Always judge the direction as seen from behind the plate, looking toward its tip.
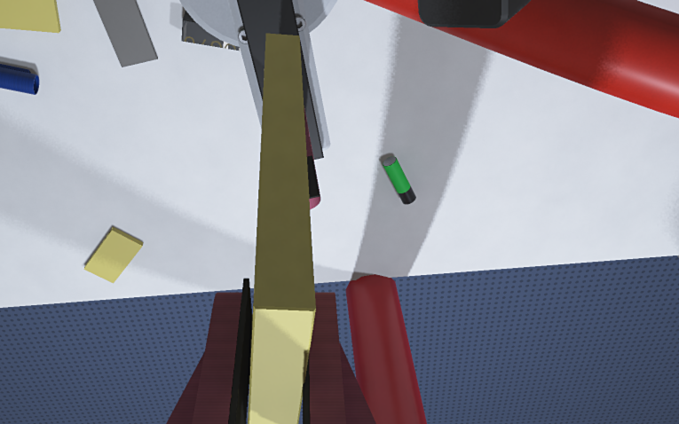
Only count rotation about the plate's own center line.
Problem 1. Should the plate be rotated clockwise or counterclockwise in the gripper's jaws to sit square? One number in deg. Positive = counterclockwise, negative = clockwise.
5.1

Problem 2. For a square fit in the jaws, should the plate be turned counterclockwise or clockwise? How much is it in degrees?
5.1° counterclockwise
